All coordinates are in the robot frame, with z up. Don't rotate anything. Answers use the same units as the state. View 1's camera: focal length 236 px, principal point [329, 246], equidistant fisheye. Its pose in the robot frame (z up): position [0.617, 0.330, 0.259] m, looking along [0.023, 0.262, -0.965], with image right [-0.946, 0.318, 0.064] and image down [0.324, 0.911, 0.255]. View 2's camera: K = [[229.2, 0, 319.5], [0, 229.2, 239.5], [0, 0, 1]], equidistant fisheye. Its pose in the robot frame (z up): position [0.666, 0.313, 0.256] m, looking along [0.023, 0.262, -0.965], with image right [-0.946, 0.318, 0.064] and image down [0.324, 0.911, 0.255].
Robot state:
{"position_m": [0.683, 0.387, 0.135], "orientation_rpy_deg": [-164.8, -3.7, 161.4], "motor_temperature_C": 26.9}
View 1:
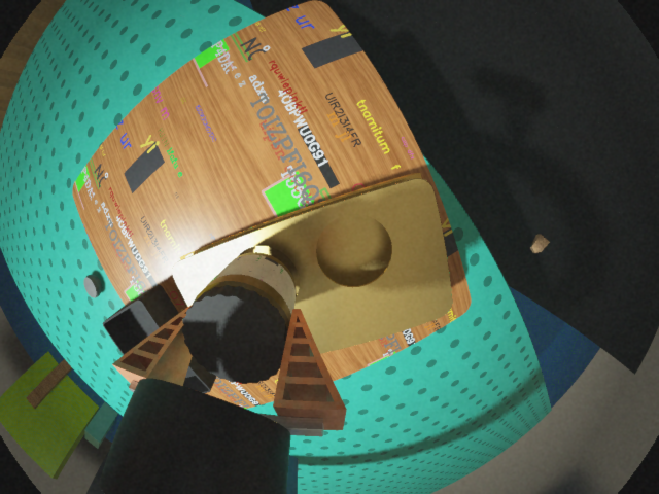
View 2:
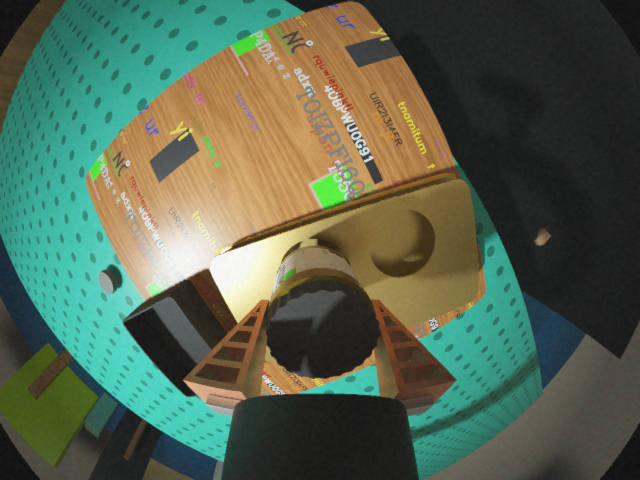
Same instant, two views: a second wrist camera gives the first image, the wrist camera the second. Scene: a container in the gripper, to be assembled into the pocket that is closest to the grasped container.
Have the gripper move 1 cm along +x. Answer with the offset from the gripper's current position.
[0.010, 0.000, 0.000]
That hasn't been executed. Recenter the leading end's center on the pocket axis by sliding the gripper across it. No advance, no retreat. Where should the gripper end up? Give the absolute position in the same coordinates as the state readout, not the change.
[0.683, 0.387, 0.135]
